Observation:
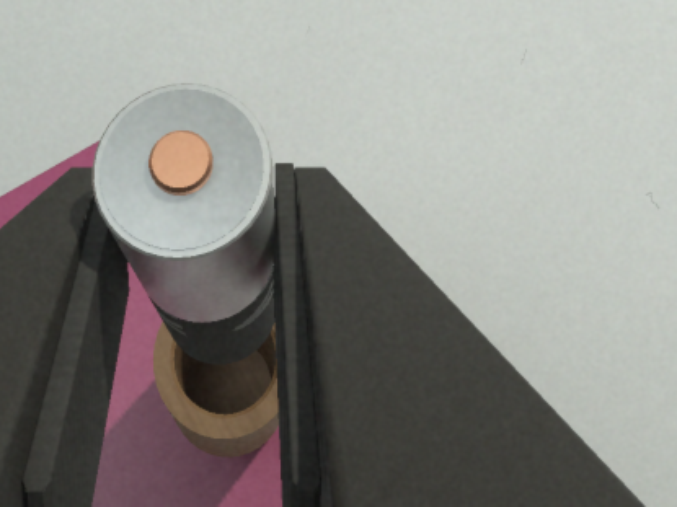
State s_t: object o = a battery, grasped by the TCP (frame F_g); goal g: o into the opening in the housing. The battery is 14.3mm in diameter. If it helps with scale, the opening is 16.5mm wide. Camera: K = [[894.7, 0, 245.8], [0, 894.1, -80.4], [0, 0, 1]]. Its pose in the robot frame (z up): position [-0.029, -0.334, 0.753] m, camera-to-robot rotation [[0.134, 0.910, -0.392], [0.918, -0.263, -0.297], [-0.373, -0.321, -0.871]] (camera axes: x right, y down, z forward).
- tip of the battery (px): (220, 301)
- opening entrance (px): (224, 356)
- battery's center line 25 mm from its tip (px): (205, 248)
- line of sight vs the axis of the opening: 9°
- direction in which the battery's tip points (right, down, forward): [0.04, 0.57, 0.82]
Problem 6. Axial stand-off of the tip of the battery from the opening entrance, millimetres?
Can't tell exactly from nearly end-on: probably 27 to 44 mm. A side view would help.
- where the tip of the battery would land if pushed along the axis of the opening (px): (226, 356)
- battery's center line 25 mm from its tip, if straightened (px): (214, 247)
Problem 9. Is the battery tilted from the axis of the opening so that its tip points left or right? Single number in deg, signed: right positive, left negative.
2
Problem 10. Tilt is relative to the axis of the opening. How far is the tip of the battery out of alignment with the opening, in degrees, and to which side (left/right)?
2 degrees, right
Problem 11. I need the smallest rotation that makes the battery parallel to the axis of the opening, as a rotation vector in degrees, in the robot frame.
[-2, 0, 0]
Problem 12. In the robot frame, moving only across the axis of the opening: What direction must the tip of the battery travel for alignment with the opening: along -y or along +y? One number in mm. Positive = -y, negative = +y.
0.2
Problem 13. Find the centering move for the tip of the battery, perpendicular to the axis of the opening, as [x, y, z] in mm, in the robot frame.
[-0.1, -0.2, 0.1]
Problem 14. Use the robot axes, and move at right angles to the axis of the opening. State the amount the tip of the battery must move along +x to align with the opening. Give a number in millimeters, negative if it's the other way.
-0.1
